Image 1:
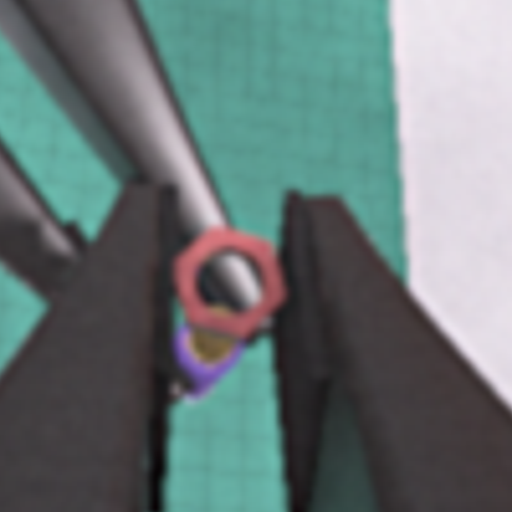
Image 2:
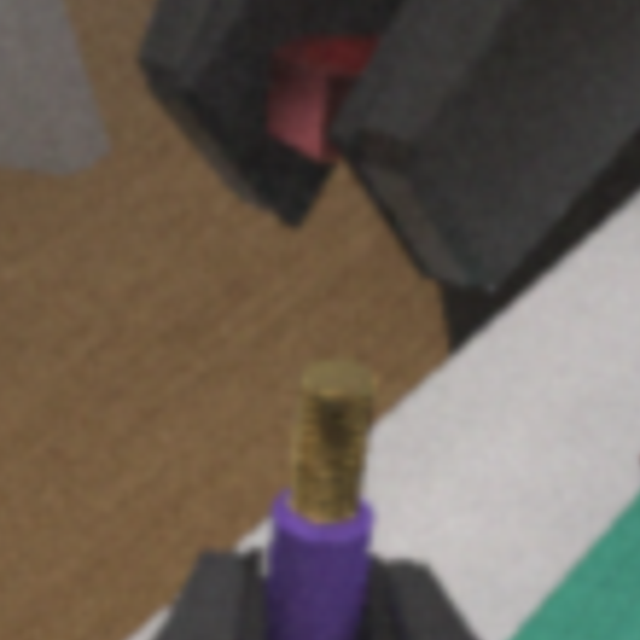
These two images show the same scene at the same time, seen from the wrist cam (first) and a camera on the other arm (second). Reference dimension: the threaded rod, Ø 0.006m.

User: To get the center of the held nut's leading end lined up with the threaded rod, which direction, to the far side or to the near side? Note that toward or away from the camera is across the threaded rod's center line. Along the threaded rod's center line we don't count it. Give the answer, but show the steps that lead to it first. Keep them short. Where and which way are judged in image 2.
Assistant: Leading end at (350, 137), threaded rod at (339, 376)
Gap along the axis ≈ 18.3 mm
Pushed straight on, it lands at (323, 387)
Its miss has a component of 12.7 px to the near side
Scale that way ≈ 6.39 px/mm
Offset = 12.7 / 6.39 = 2.0 mm
=> Far side
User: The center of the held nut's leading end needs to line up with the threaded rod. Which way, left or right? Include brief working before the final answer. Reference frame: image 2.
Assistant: Leading end at (350, 137), threaded rod at (339, 376)
Gap along the axis ≈ 18.3 mm
Pushed straight on, it lands at (323, 387)
Its miss has a component of 14.4 px left
Scale that way ≈ 13.45 px/mm
Offset = 14.4 / 13.45 = 1.1 mm
=> Right
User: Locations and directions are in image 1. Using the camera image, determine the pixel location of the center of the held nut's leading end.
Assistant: (225, 288)
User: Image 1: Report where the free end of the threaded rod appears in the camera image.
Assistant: (216, 331)
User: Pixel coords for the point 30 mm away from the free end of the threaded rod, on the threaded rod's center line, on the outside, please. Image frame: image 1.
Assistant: (236, 294)
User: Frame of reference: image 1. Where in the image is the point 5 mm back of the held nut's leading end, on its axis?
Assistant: (229, 280)
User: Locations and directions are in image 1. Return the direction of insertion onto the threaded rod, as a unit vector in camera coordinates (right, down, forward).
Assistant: [0.01, 0.23, 0.97]
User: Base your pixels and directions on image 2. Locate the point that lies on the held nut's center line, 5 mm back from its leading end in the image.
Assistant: (359, 56)
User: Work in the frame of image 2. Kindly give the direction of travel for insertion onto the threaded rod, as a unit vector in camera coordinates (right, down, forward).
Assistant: [-0.04, 0.79, 0.61]
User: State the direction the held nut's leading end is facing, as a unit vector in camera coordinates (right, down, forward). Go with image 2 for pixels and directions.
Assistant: [-0.04, 0.79, 0.61]
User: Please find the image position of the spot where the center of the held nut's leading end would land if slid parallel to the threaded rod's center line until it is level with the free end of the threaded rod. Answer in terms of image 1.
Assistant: (214, 312)
